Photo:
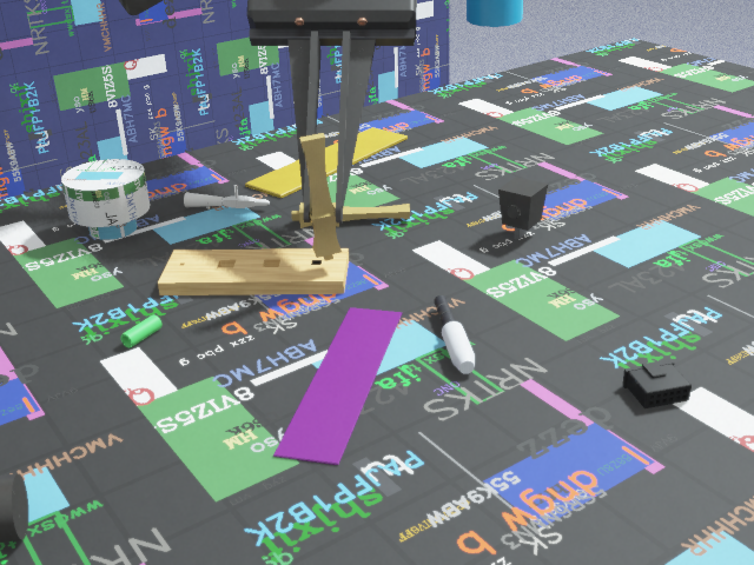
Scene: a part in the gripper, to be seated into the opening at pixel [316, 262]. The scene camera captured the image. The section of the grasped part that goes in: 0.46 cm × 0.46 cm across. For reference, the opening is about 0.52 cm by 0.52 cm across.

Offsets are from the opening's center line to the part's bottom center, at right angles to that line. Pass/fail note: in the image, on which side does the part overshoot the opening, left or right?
Right
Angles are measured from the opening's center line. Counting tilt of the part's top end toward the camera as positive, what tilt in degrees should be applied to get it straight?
-6°
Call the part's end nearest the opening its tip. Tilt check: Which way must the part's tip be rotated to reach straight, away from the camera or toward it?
The tip must be rotated 6° toward the camera.
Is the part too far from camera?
No
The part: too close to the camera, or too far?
Too close
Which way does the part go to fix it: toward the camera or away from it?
Away from the camera, 7 mm.
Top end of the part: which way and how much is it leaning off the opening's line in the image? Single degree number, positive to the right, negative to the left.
-3°
